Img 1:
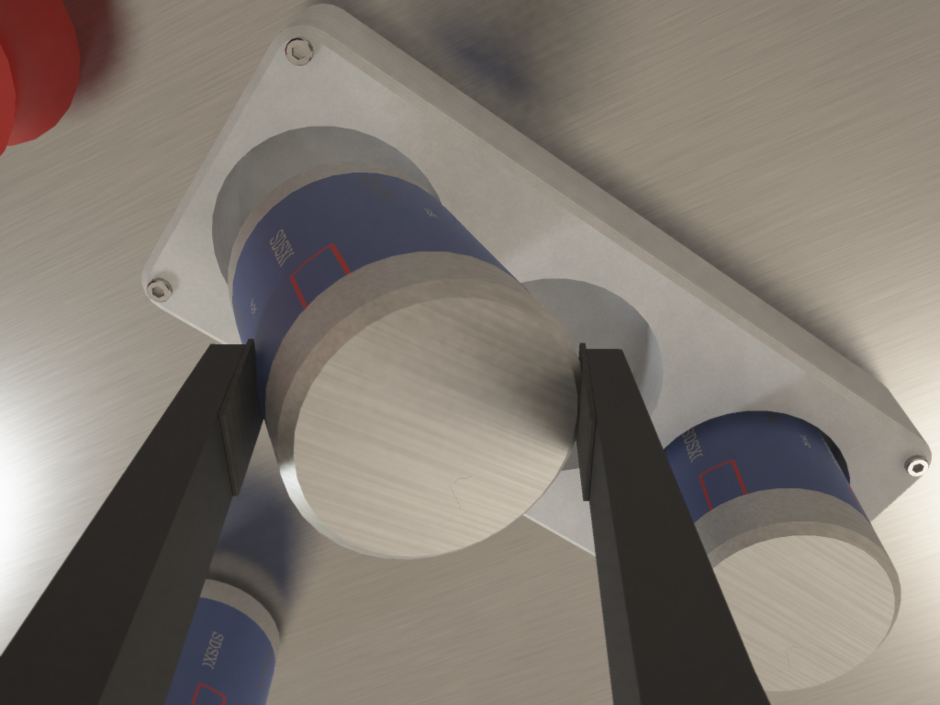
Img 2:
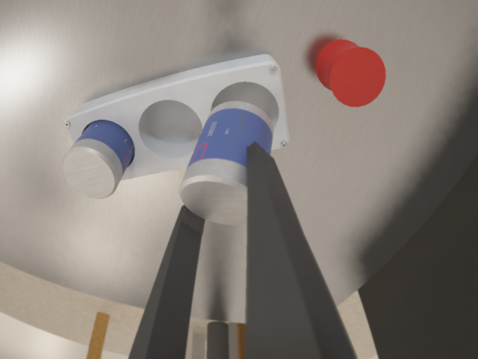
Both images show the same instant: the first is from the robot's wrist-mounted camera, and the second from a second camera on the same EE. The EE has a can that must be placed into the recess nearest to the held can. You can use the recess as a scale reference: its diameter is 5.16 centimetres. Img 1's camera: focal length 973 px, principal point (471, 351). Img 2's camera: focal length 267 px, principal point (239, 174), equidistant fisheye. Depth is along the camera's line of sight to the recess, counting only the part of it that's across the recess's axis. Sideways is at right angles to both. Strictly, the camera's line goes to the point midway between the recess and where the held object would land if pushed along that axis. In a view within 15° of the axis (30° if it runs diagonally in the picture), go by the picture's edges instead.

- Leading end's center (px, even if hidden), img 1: (346, 273)
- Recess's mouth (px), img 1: (331, 243)
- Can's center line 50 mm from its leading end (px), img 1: (412, 385)
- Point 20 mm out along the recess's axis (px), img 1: (317, 281)
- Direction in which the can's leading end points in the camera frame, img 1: [-0.32, -0.43, 0.84]
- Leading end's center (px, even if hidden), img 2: (240, 126)
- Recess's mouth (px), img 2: (244, 114)
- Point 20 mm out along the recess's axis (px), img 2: (246, 126)
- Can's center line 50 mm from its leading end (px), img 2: (224, 183)
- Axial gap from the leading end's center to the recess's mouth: 14.5 mm
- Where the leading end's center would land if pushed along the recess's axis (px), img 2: (239, 118)
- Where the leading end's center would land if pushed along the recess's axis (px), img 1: (354, 246)
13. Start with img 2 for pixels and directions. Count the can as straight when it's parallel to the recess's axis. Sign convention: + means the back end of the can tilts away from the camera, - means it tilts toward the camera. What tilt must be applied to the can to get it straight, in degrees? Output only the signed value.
-14
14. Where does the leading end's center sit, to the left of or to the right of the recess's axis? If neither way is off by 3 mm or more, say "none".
Left
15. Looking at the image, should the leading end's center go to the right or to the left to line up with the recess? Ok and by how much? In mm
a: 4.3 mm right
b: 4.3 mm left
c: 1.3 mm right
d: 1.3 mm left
a
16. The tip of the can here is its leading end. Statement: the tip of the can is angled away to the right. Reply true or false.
true
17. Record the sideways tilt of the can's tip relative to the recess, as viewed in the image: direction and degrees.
Right, 14°
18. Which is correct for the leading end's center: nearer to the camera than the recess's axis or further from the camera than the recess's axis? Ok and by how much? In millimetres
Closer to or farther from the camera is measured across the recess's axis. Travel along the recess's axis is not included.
Further, 2.7 mm
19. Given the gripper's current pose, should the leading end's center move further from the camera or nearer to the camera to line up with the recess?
Nearer
